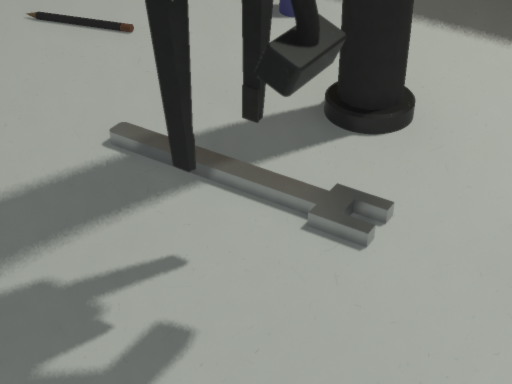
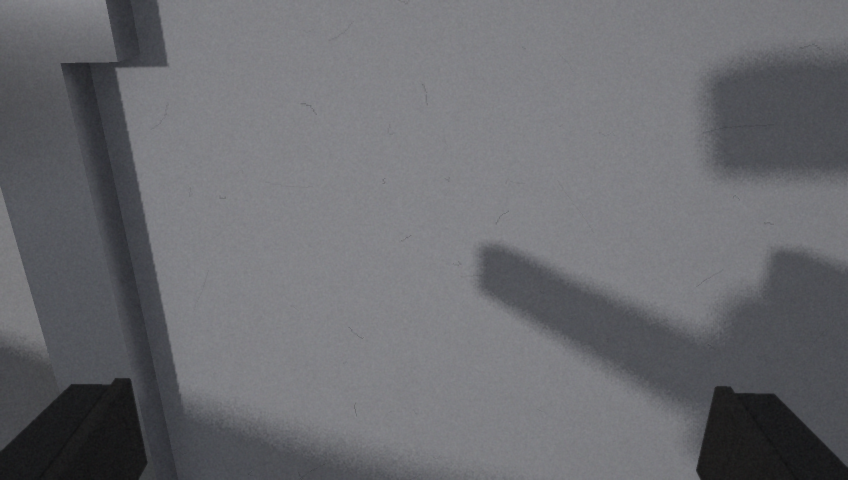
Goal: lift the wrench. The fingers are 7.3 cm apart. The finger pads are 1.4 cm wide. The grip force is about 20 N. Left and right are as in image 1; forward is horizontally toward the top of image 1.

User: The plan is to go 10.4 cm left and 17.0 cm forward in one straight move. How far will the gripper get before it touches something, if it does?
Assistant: All the way
